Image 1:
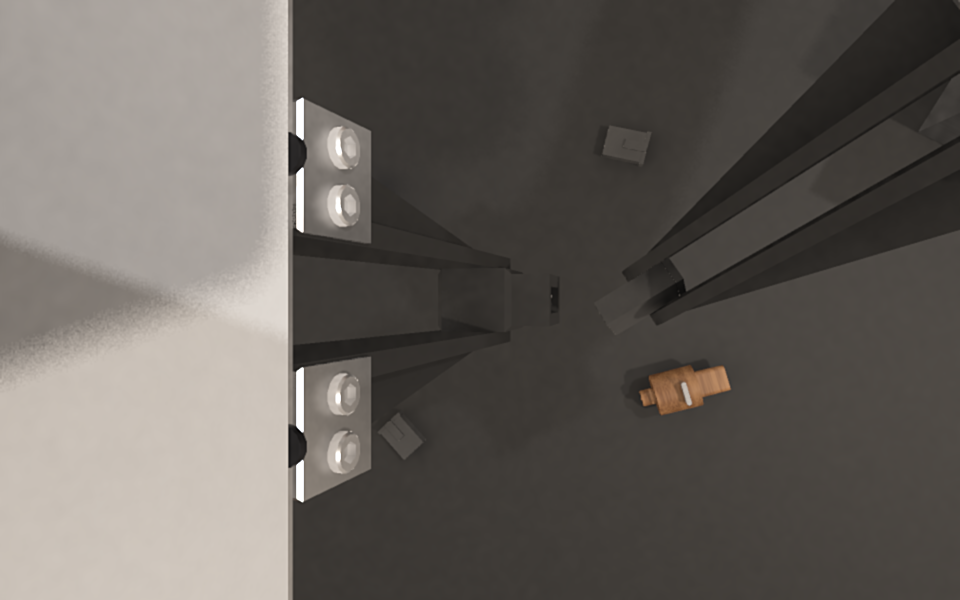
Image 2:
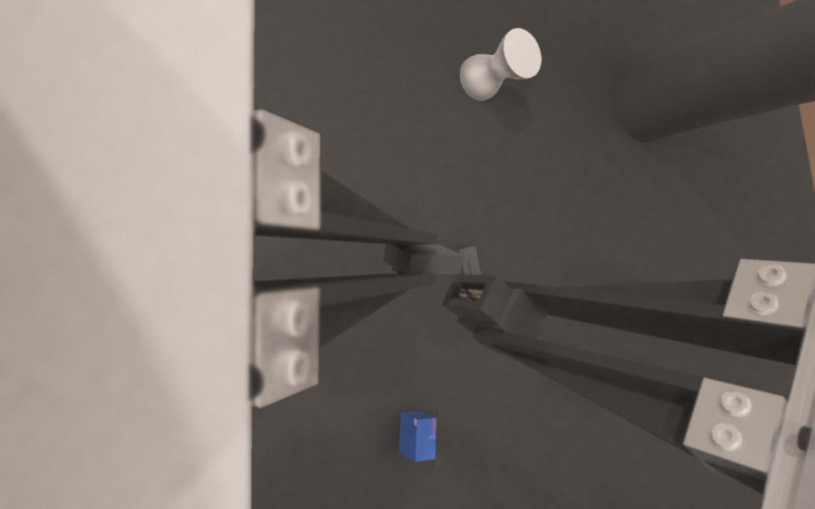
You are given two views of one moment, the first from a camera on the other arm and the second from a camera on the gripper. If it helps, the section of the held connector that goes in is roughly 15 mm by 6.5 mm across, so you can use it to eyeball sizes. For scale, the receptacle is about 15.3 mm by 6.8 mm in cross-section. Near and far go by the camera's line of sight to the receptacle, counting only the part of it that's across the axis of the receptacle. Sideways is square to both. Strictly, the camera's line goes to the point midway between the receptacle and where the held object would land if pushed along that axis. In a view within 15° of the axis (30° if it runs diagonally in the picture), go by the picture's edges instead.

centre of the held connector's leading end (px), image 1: [604, 320]
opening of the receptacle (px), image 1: [554, 299]
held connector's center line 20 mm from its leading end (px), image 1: [672, 278]
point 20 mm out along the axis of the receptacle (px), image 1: [632, 299]
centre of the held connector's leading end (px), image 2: [449, 258]
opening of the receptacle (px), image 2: [467, 290]
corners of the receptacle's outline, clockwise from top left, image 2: [458, 281], [486, 283], [478, 300], [450, 297]
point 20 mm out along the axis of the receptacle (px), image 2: [429, 260]
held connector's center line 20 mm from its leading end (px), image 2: [400, 258]
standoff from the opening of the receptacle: 13 mm
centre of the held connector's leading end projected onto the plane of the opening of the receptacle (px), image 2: [473, 278]
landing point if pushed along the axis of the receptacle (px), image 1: [554, 319]
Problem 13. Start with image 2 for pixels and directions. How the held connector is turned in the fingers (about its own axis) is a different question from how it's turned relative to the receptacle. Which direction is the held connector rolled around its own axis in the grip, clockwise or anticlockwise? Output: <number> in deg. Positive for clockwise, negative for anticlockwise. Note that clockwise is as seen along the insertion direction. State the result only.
15
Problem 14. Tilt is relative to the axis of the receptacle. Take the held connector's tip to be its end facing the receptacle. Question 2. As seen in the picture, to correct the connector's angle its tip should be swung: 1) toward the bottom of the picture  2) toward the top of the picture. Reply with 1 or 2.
1
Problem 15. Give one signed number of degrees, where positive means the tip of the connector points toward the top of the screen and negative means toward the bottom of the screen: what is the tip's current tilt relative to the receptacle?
30
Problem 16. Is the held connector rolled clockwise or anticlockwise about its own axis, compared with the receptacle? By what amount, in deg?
clockwise, 15°
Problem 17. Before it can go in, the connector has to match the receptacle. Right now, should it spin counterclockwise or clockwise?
counterclockwise
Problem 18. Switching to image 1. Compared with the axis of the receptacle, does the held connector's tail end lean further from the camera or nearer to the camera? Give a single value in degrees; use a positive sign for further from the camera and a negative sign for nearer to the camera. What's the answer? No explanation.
0
